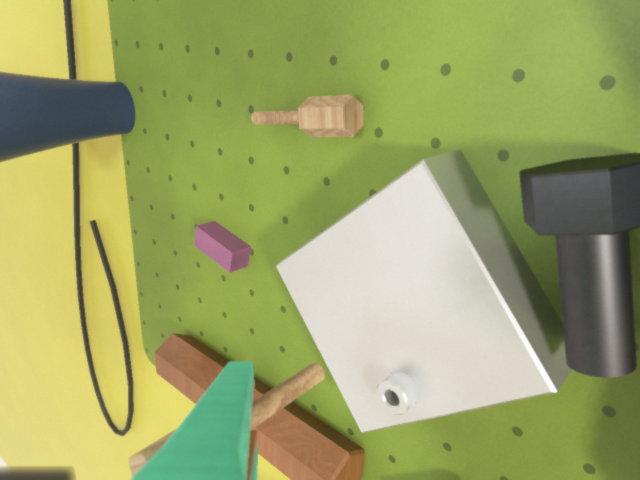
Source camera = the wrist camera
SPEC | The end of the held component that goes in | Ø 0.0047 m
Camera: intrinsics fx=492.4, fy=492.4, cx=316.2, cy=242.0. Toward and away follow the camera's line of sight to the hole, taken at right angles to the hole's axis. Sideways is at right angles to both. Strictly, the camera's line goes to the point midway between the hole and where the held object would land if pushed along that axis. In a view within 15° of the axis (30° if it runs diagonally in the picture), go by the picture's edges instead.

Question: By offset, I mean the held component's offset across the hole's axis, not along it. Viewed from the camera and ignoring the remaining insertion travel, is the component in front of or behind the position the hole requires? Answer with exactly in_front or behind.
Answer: in_front

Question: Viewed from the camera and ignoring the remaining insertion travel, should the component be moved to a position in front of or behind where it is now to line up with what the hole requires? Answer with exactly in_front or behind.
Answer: behind
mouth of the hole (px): (390, 398)
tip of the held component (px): (317, 371)
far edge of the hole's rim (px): (385, 402)
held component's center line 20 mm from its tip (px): (255, 413)
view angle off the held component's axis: 52°
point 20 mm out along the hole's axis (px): (348, 434)
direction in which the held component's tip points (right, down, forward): [0.66, -0.26, 0.71]
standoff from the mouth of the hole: 28.0 mm
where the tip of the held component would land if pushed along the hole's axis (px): (383, 328)
